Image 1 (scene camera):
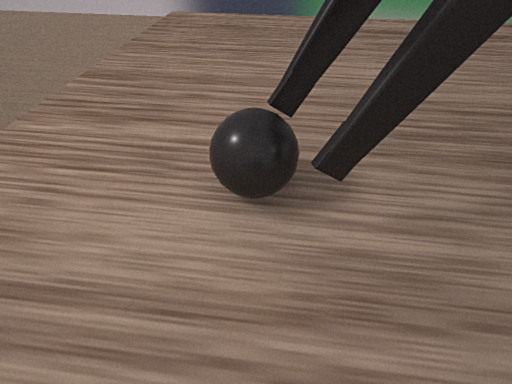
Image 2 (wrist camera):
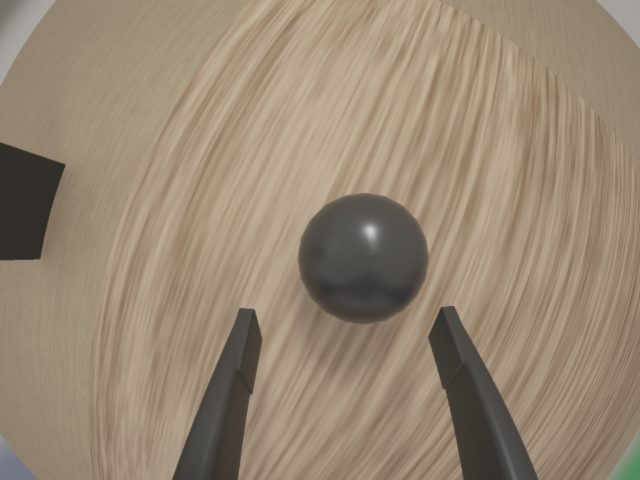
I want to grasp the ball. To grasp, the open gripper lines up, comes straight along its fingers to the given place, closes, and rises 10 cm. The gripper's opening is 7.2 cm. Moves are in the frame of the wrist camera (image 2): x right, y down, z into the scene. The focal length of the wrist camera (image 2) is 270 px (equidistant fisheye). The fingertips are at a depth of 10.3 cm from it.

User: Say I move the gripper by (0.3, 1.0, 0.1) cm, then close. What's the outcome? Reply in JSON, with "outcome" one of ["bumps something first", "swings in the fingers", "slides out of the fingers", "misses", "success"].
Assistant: {"outcome": "misses"}

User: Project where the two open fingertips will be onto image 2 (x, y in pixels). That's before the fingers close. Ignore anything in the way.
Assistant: (268, 346) and (437, 342)

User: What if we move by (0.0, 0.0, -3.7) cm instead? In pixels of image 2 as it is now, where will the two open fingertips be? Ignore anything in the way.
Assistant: (231, 363) and (478, 355)

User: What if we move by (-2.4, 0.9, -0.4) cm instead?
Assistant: (203, 343) and (380, 350)

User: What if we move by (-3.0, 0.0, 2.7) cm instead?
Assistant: (215, 306) and (355, 310)

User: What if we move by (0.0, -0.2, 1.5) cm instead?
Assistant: (266, 309) and (421, 308)
